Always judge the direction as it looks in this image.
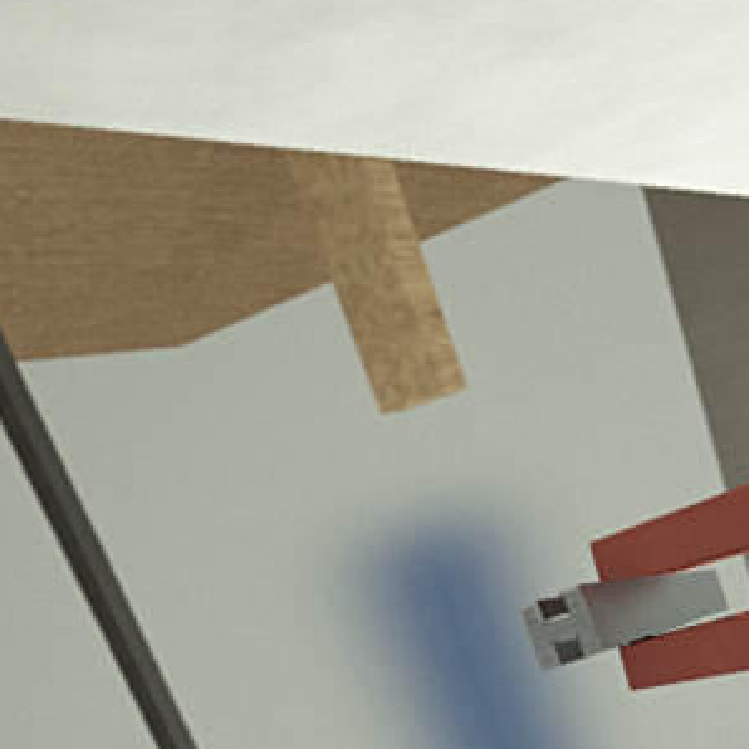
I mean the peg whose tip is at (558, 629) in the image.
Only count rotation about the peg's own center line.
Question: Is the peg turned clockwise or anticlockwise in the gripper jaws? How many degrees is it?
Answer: Anticlockwise, 5°
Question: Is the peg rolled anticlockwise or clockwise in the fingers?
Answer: Anticlockwise
